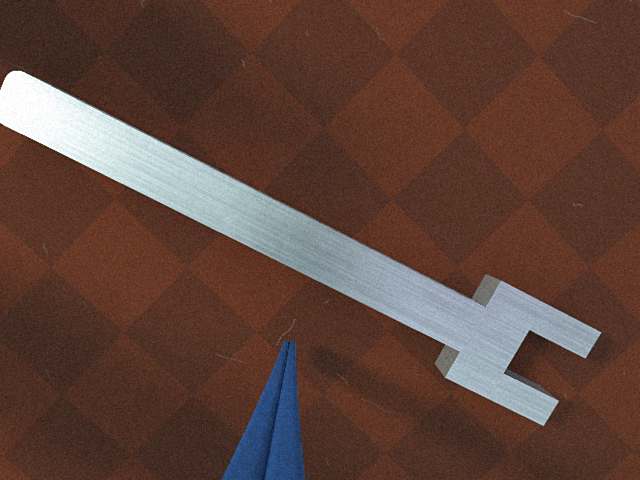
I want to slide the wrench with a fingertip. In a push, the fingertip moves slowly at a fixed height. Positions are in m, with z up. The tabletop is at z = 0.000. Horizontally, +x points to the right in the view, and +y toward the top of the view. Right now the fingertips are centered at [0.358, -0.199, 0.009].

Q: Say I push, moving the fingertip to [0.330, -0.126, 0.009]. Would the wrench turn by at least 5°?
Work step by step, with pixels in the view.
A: The push goes from [290, 350] to [219, 177].
In the view, it goes mostly up.
The center of mass is at [328, 255].
The push's line passes left of the center of mass.
Pushing up, left of the center of mass, turns it clockwise.
Answer: Yes

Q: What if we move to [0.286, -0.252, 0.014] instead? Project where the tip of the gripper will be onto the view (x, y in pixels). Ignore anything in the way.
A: [121, 474]

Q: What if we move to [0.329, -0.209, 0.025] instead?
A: [210, 394]
